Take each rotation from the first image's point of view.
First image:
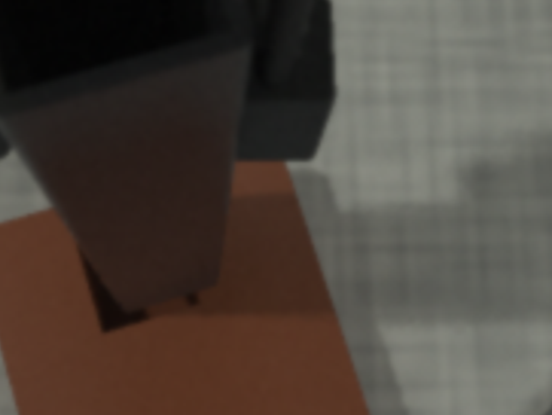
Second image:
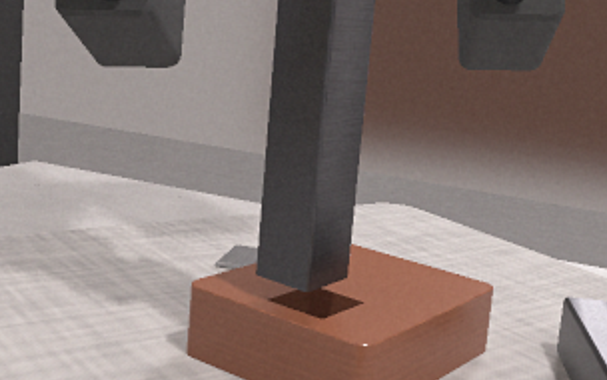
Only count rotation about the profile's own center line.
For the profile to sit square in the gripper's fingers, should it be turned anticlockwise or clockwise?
clockwise
